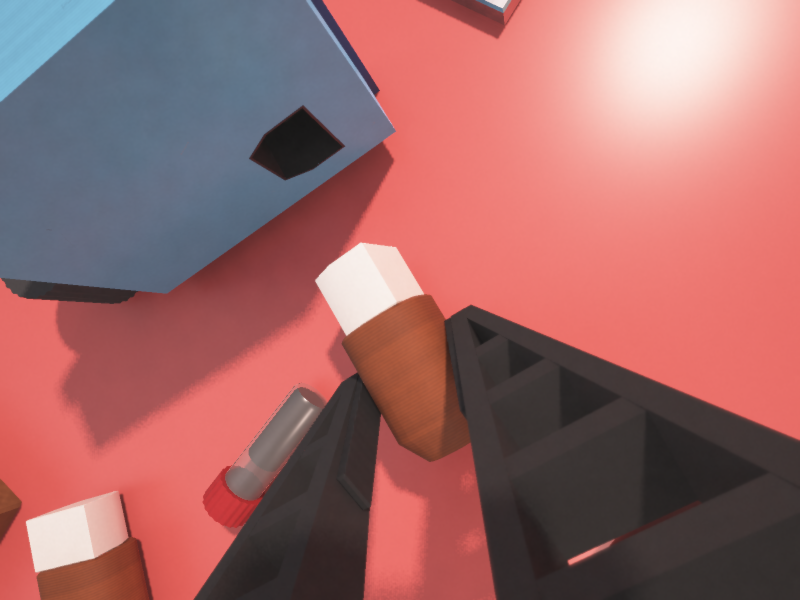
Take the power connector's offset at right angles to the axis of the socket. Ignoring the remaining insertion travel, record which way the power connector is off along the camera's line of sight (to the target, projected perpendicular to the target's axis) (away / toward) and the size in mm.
Away, 6.2 mm

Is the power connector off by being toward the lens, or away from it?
Away from the lens, 6.2 mm.

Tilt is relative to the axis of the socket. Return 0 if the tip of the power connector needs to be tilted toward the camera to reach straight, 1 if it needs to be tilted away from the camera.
1

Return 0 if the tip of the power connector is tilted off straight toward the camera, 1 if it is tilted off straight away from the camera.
0

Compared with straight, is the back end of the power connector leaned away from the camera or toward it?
Away from the camera
